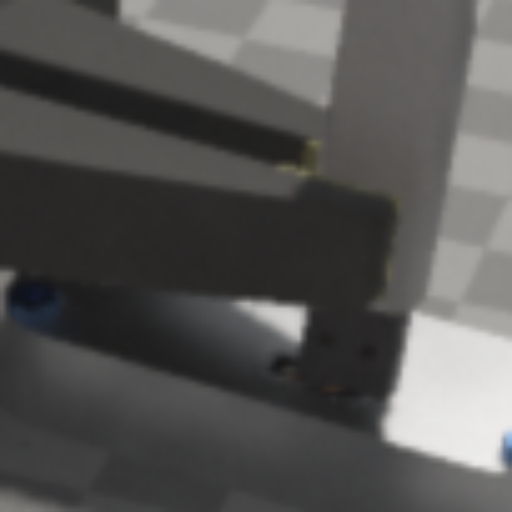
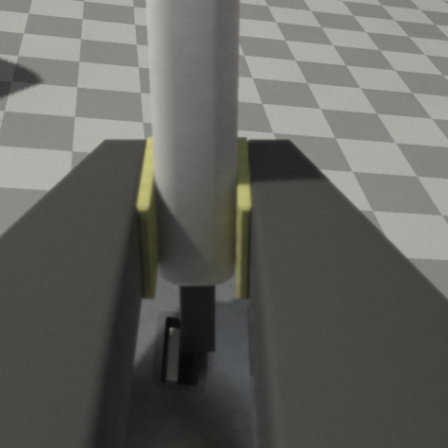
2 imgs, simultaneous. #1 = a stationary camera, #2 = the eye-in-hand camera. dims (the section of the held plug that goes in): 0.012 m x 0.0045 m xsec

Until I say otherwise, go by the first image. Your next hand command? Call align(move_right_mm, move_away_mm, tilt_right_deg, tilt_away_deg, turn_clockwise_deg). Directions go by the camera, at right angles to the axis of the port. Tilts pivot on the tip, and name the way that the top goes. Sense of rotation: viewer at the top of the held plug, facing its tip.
align(-3.4, 3.3, -2, -9, 0)

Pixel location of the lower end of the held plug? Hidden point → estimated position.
[346, 383]

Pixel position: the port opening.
[318, 376]

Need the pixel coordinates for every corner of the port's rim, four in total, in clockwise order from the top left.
[279, 354], [373, 381], [359, 399], [264, 371]

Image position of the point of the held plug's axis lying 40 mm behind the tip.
[401, 66]

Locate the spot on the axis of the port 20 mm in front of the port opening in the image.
[337, 232]

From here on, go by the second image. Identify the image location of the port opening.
[181, 349]

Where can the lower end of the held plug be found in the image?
[199, 321]

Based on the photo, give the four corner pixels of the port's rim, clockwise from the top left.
[165, 316], [199, 320], [198, 386], [160, 382]

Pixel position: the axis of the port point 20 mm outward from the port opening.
[203, 226]

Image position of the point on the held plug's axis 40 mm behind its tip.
[194, 45]

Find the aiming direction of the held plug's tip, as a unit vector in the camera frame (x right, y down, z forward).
[0.00, 0.85, 0.52]

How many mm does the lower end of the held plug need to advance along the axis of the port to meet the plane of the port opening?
1.5 mm

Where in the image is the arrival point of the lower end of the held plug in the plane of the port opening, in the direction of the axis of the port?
[197, 329]

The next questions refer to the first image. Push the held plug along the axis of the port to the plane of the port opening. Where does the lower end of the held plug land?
[344, 394]

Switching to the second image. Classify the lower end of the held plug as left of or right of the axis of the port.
Right

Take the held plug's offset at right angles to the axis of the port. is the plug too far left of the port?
no
